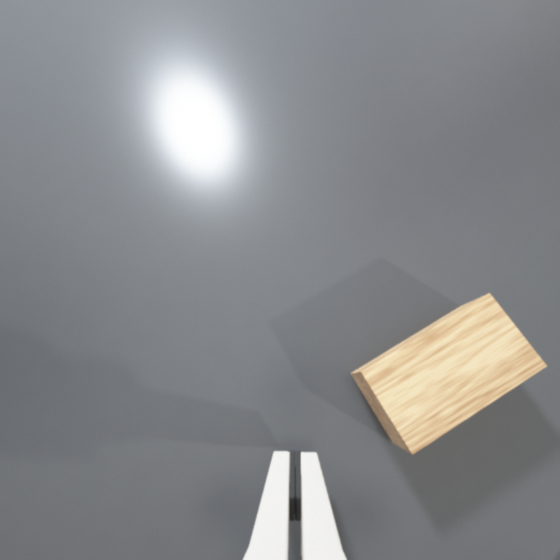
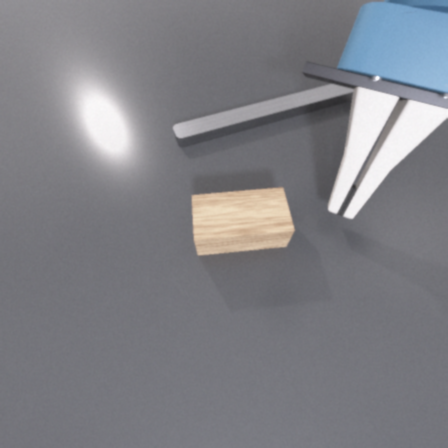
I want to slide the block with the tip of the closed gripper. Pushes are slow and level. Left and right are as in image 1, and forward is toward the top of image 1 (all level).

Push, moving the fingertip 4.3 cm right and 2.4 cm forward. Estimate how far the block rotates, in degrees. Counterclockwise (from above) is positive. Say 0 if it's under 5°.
0

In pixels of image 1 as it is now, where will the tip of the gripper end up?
(398, 396)

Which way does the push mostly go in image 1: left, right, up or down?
right

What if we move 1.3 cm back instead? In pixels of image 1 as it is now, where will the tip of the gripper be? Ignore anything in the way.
(295, 498)

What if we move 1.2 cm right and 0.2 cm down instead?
(324, 460)
